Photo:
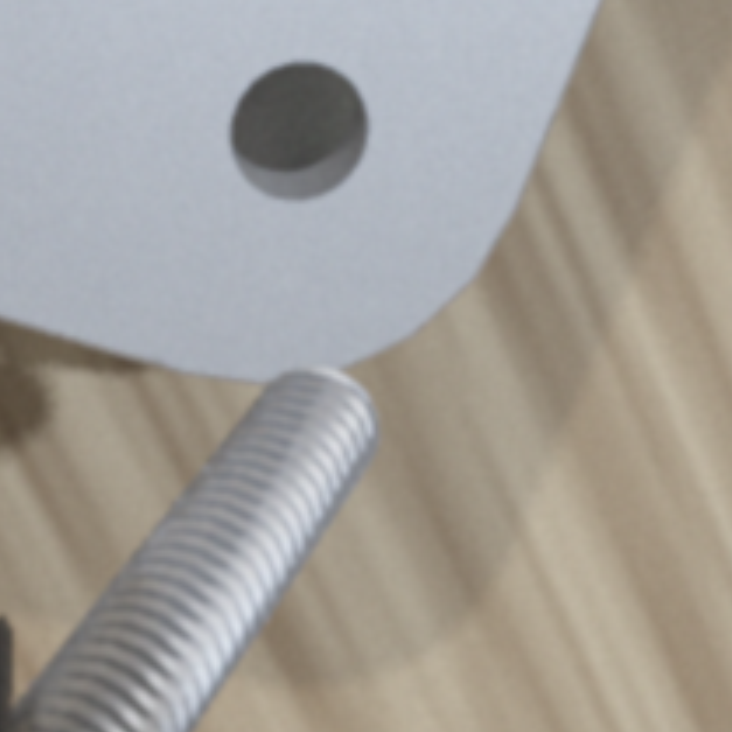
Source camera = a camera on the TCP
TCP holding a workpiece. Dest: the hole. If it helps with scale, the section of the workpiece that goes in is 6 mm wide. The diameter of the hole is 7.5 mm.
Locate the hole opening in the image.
[299, 132]
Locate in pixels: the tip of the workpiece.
[318, 424]
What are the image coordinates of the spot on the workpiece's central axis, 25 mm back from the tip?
[122, 695]
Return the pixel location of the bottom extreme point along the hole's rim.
[294, 201]
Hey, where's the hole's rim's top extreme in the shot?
[303, 60]
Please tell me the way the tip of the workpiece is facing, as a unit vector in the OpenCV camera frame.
[0.41, -0.52, 0.75]
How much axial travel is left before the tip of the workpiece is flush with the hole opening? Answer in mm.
Can't tell exactly from nearly end-on: probably 27 to 42 mm. A look from the side would help.
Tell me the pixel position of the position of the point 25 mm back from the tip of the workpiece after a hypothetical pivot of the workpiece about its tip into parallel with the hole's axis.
[390, 651]
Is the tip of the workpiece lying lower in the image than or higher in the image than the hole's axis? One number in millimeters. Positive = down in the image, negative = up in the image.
6.4
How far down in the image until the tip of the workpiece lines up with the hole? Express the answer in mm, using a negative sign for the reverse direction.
-6.4
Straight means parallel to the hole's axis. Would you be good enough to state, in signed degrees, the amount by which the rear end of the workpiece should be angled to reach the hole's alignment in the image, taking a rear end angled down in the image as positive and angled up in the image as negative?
-6°
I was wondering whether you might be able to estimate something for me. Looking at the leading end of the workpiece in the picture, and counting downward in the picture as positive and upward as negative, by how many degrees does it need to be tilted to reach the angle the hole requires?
+6°
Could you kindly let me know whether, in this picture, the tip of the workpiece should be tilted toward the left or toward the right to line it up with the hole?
The tip should be tilted toward the left.
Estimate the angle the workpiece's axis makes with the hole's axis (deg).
23°
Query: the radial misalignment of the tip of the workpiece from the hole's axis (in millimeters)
6.6 mm
